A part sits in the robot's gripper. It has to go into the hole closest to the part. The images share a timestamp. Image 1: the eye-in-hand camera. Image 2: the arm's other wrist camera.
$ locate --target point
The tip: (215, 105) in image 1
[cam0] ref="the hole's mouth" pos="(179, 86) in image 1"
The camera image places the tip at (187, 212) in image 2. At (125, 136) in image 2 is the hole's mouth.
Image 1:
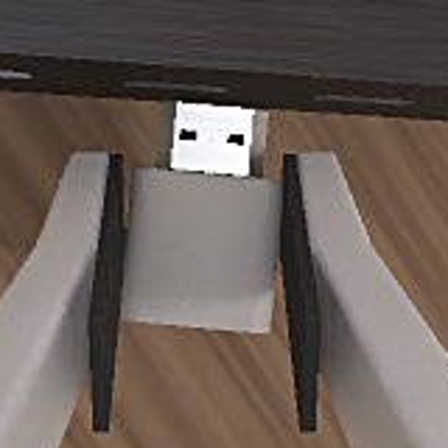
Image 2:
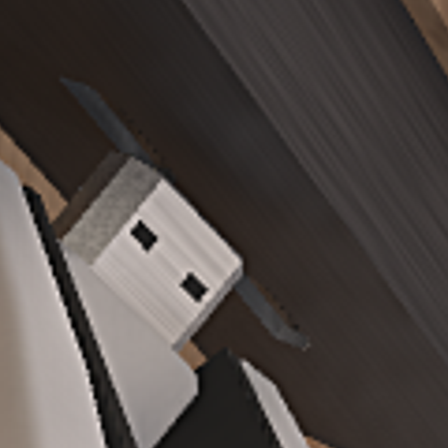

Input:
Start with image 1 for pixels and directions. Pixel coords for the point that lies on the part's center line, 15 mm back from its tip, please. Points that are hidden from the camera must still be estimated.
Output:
(204, 219)

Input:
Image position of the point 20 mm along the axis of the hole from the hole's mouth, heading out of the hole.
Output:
(173, 235)

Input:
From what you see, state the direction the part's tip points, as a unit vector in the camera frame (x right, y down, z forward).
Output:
[0.10, -0.99, 0.04]

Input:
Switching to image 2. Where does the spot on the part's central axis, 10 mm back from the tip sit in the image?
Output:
(103, 313)

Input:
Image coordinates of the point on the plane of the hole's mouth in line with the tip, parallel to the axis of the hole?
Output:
(208, 181)

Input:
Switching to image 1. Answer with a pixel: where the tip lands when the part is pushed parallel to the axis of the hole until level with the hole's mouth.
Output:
(216, 82)

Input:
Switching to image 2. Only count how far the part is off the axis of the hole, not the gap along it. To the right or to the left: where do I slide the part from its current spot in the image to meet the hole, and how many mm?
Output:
To the left, 6.9 mm

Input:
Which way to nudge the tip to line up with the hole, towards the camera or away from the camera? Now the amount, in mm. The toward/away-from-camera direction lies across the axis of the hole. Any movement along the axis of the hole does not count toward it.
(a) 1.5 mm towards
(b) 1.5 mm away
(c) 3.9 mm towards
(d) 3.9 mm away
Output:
b

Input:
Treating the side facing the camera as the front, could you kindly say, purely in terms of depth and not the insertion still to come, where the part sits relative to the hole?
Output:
In front of it

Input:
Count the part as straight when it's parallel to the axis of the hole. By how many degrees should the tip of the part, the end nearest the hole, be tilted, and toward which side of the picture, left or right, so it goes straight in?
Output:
5° to the left

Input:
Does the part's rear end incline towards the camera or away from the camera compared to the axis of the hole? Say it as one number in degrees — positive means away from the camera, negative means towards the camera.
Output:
1

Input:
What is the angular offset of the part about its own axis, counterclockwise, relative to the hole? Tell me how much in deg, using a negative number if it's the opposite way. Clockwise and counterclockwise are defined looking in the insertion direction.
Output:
16
